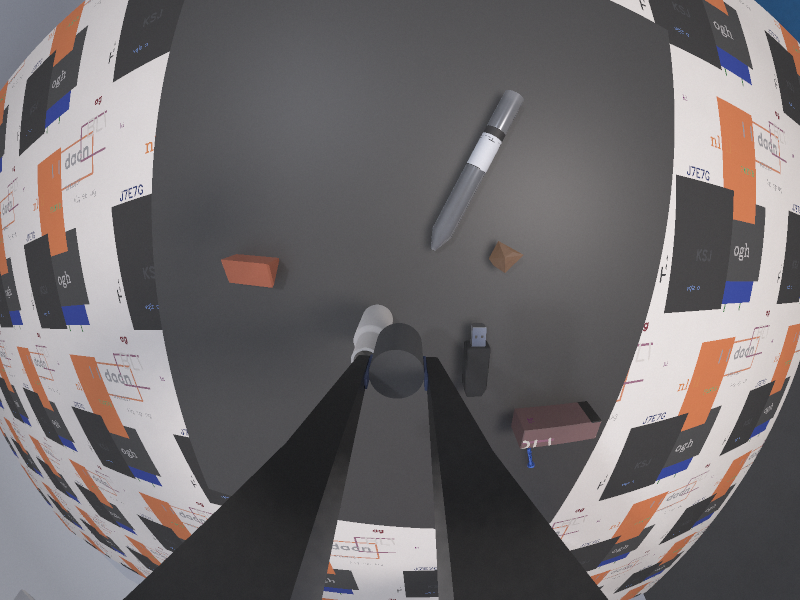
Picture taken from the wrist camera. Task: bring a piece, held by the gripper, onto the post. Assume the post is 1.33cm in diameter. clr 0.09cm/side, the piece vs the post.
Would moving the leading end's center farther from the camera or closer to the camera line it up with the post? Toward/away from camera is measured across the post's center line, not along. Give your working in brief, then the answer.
Leading end at [399, 344], post at [365, 361]
Gap along the axis ≈ 0.5 mm
Pushed straight on, it lands at [399, 343]
Its miss has a component of 24.0 px closer to the camera
Scale that way ≈ 2.08 px/mm
Offset = 24.0 / 2.08 = 11.5 mm
Answer: Farther
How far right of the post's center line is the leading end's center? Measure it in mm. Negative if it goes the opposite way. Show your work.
Leading end at [399, 344], post at [365, 361]
Gap along the axis ≈ 0.5 mm
Pushed straight on, it lands at [399, 343]
Its miss has a component of 29.5 px right
Scale that way ≈ 2.34 px/mm
Offset = 29.5 / 2.34 = 12.6 mm
Answer: 12.6
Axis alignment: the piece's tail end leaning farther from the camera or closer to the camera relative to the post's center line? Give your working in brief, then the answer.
If it were straight, the piece would be seen about 25° from end-on
It's seen about 23° from end-on
Its tail end leans 25 - 23 = 2° closer to the camera, so its leading end points farther from the camera
Answer: Closer
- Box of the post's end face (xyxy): [350, 348, 380, 374]
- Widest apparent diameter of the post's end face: 31 px
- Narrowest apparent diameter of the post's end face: 26 px
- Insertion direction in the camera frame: [0.03, -0.31, 0.95]
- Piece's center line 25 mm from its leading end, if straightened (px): [396, 374]
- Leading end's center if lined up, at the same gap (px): [365, 362]
